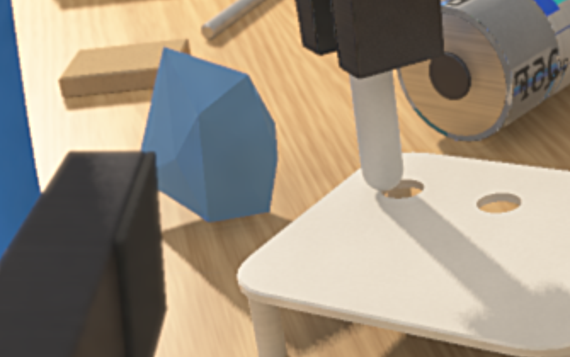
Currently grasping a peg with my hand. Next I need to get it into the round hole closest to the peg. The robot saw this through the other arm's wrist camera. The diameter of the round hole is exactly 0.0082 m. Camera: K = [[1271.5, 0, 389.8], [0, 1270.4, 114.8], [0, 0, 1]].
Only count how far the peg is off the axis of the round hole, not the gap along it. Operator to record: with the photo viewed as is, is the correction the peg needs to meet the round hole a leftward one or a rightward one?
Rightward

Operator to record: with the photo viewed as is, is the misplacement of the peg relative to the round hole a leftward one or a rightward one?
Leftward
